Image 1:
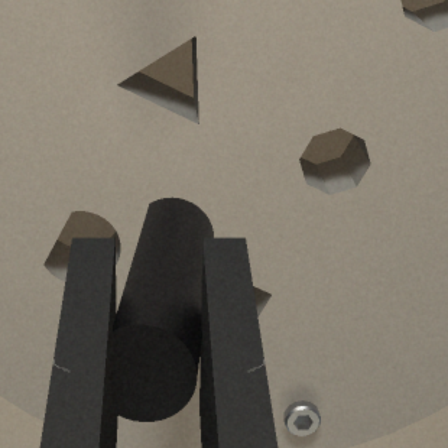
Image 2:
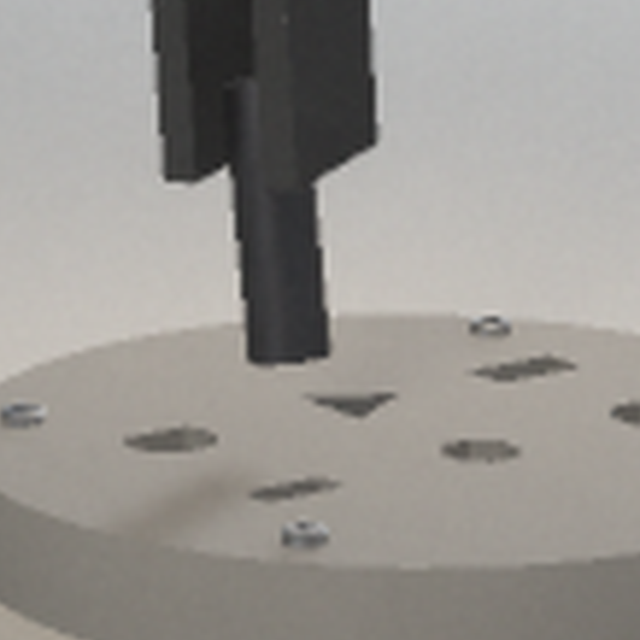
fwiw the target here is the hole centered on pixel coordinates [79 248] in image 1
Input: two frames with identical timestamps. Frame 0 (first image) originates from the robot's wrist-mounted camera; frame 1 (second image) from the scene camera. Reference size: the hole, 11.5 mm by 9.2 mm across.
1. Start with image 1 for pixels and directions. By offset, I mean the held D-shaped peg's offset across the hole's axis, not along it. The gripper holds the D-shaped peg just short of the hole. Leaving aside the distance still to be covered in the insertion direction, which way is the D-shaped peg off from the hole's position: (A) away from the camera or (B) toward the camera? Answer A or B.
B
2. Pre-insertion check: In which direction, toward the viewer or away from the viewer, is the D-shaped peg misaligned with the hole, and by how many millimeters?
Toward the viewer, 6.8 mm
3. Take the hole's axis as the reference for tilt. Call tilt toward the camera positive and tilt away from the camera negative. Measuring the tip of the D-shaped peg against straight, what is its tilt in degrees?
-3°
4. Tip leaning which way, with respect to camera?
Away from the camera.
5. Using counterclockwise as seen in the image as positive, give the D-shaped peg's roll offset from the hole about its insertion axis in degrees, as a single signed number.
27
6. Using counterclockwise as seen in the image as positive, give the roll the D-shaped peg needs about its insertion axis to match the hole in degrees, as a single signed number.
-27
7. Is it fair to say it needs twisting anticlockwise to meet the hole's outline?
No
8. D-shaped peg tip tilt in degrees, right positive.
8
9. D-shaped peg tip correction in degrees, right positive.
-8
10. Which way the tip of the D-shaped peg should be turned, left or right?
It should be turned to the left.
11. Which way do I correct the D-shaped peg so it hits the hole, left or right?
left
